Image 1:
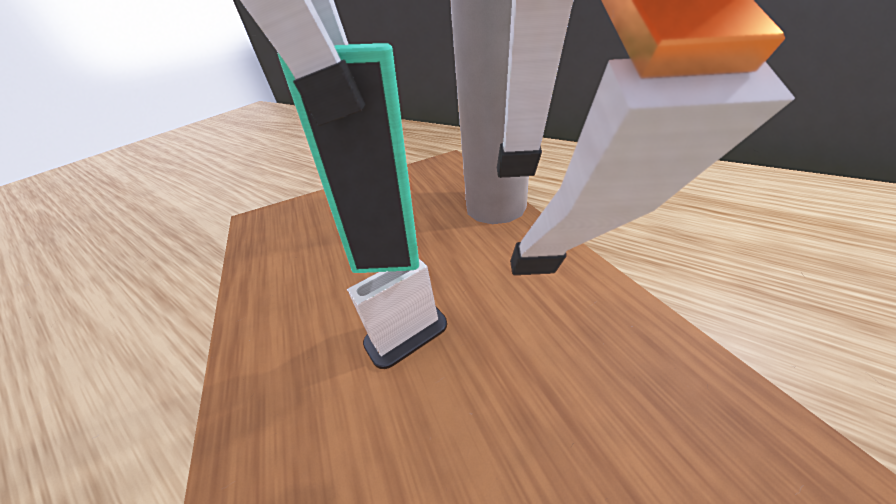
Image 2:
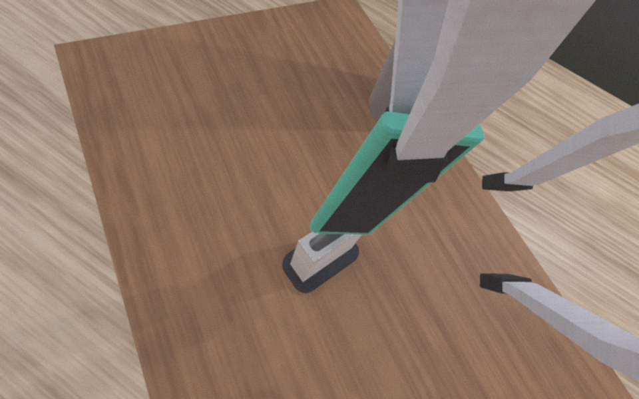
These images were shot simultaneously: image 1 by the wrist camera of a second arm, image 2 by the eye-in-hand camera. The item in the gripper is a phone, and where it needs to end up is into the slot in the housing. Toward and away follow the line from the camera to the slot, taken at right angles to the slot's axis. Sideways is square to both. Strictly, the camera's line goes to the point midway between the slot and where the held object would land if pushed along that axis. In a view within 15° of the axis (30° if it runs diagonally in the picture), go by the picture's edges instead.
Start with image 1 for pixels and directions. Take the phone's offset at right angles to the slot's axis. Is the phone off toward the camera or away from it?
toward
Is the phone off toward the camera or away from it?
toward
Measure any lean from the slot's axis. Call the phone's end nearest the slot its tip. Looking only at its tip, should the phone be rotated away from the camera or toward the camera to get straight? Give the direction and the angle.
Toward the camera, 4°
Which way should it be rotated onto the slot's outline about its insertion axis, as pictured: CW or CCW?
CCW
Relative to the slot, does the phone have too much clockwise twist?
Yes.
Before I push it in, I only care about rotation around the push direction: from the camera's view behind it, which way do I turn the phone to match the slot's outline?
Counterclockwise
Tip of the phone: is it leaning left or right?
Left.
